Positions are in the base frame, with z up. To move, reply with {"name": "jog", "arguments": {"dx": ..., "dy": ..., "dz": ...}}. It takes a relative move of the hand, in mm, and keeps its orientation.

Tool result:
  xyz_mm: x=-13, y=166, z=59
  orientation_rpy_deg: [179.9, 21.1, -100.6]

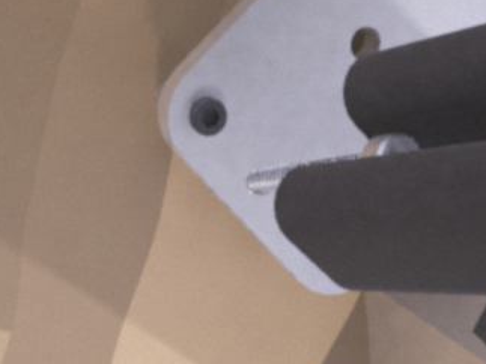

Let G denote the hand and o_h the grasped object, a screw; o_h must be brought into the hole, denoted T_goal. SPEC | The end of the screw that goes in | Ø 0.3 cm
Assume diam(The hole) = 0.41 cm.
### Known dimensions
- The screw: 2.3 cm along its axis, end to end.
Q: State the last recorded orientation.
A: [179.9, 21.1, -100.6]

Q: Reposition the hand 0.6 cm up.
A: {"name": "jog", "arguments": {"dx": 0, "dy": 0, "dz": 6}}

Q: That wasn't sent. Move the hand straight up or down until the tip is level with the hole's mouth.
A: {"name": "jog", "arguments": {"dx": 0, "dy": 0, "dz": -17}}
